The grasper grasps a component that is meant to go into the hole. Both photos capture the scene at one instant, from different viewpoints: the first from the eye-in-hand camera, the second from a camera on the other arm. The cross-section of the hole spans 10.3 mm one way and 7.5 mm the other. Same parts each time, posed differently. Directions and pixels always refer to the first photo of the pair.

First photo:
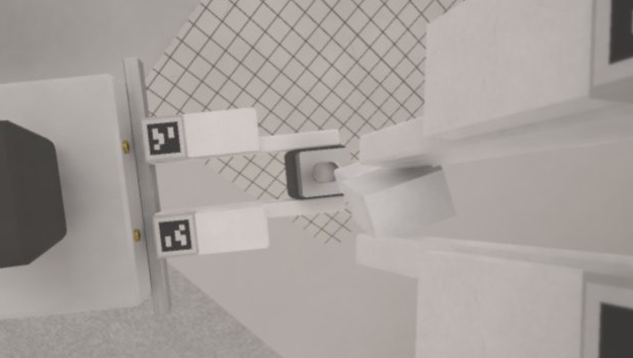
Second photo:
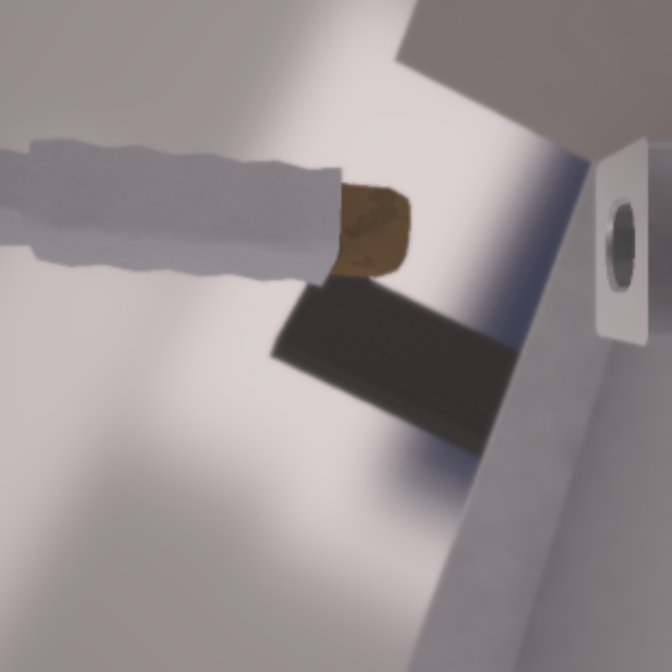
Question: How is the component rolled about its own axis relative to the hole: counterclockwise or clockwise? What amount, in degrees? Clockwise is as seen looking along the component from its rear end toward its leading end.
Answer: counterclockwise, 14°
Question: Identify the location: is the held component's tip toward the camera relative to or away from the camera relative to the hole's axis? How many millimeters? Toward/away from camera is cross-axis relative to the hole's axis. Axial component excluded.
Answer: away, 3.1 mm
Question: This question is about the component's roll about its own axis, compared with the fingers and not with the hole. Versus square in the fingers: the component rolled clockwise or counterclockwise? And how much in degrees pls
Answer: counterclockwise, 22°
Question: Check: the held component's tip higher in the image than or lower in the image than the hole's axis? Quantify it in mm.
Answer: lower, 0.7 mm
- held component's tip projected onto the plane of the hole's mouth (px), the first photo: (334, 174)
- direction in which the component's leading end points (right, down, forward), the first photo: [0.01, -0.17, 0.99]

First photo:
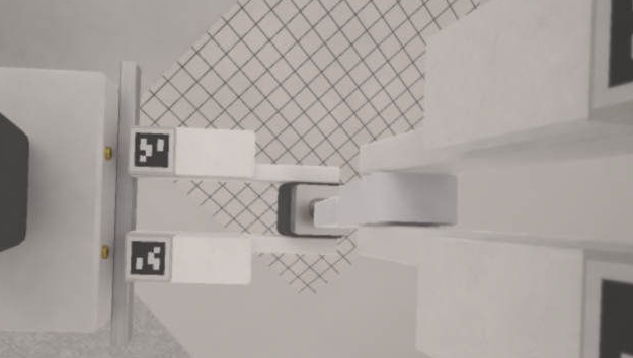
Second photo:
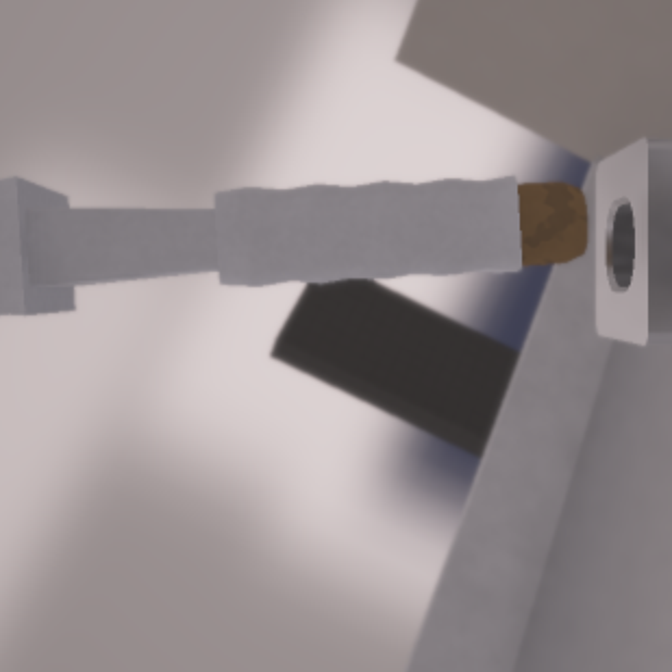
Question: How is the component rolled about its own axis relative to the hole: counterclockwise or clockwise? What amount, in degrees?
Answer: 0°
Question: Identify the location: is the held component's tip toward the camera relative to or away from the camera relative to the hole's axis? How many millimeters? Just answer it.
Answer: away, 0.1 mm
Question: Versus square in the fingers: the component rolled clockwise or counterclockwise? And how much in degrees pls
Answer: 0°
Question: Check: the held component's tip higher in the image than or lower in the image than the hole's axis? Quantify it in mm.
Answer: lower, 2.1 mm
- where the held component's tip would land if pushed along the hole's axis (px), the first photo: (323, 215)
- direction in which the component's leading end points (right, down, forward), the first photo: [-0.13, 0.05, 0.99]

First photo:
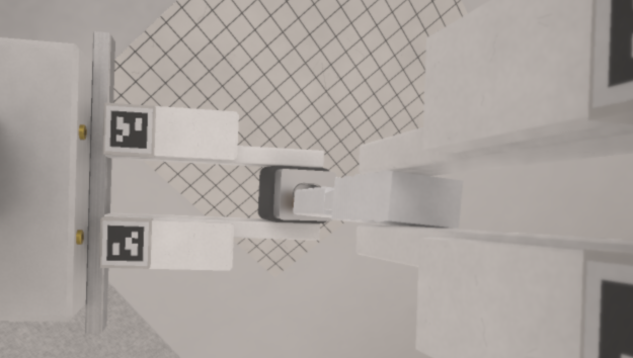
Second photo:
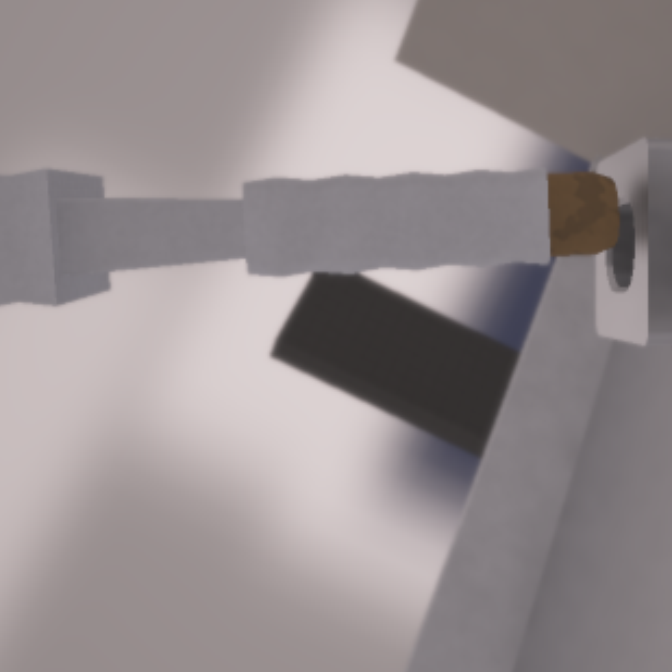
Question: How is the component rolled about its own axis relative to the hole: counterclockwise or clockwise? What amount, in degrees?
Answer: clockwise, 4°
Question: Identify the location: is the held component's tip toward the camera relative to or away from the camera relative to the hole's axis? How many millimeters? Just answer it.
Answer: toward, 1.4 mm
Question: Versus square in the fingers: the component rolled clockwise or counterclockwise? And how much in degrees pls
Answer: clockwise, 4°
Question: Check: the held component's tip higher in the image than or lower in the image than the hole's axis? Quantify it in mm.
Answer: lower, 3.0 mm
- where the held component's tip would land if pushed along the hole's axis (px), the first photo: (303, 203)
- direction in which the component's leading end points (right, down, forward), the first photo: [-0.26, -0.01, 0.96]

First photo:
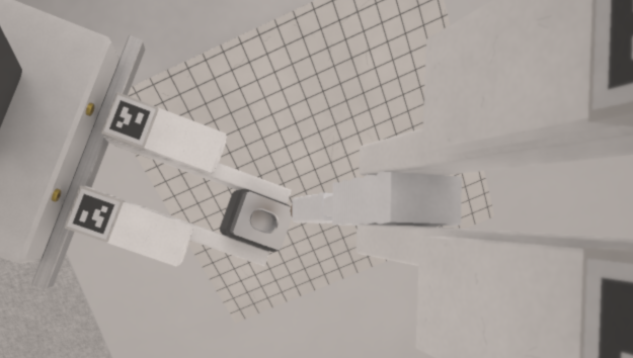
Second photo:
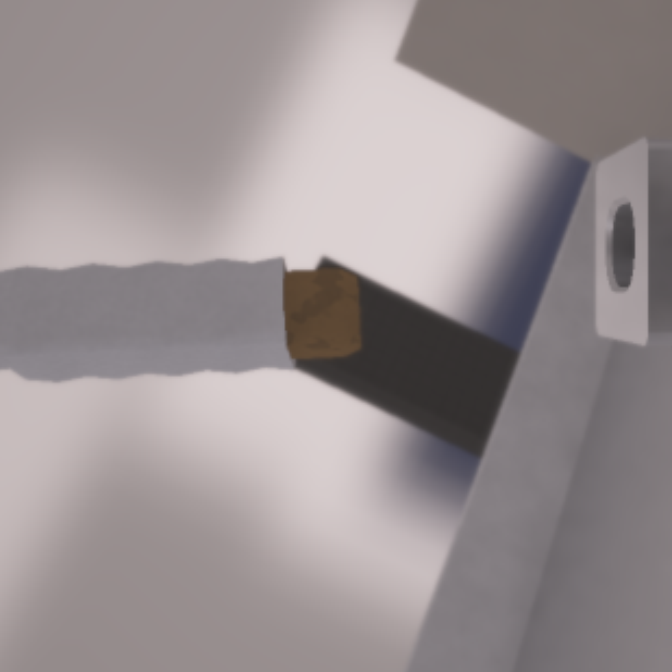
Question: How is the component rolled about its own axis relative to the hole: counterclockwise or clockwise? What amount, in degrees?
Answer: counterclockwise, 18°
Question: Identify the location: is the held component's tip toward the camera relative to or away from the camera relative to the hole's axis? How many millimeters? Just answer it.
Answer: away, 7.1 mm
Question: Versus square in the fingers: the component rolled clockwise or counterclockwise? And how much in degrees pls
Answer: 0°
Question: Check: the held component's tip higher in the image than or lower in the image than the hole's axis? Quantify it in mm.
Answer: higher, 4.3 mm
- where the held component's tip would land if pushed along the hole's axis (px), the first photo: (282, 210)
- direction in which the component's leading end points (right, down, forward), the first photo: [-0.27, 0.03, 0.96]

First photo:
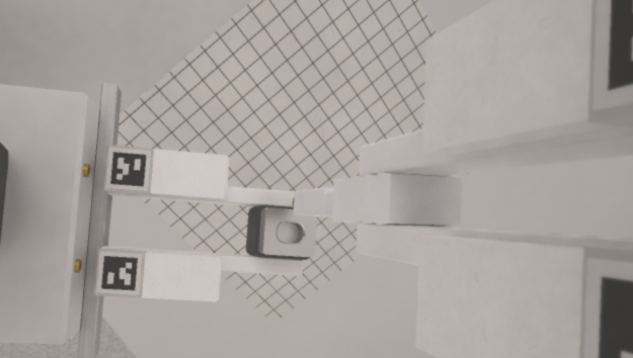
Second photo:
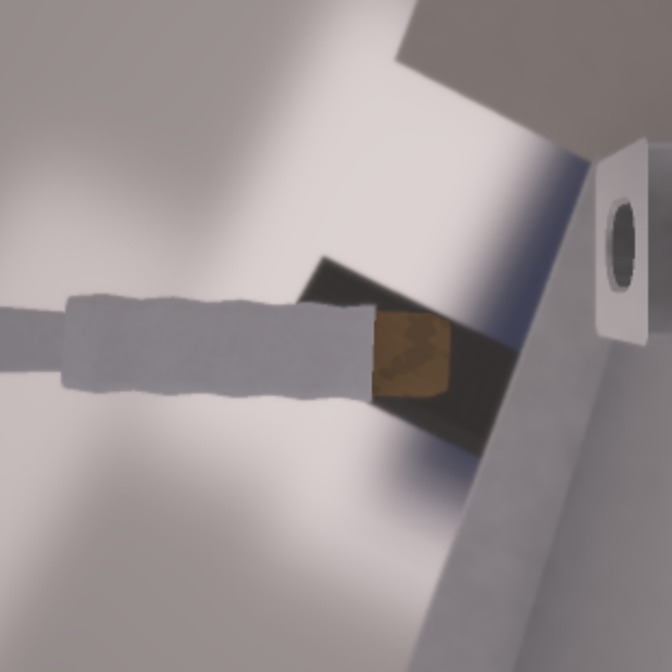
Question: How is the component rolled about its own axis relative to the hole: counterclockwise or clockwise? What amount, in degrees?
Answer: counterclockwise, 3°
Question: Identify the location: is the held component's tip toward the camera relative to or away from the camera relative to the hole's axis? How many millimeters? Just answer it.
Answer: away, 0.9 mm
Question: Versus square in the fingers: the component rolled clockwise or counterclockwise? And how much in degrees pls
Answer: 0°
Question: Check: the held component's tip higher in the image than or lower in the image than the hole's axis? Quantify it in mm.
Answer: higher, 9.9 mm
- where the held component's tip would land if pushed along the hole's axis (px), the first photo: (290, 206)
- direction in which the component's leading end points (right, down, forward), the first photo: [-0.26, -0.01, 0.96]
